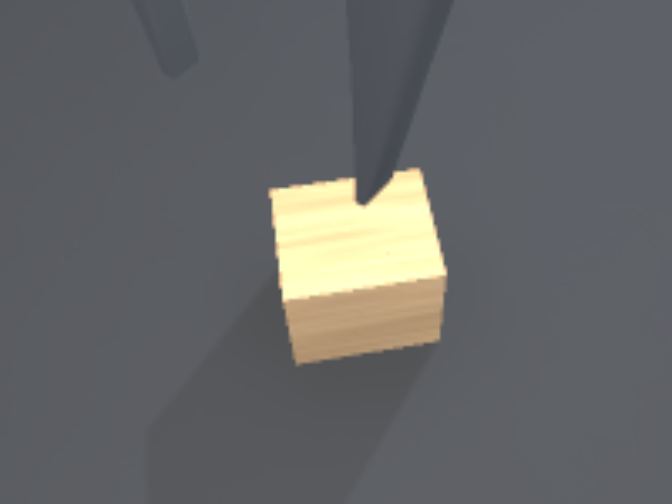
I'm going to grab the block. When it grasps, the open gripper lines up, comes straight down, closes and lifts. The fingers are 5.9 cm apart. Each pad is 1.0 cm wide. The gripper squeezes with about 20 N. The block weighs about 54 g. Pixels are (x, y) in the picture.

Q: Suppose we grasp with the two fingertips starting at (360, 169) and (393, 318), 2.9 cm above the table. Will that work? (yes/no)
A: yes
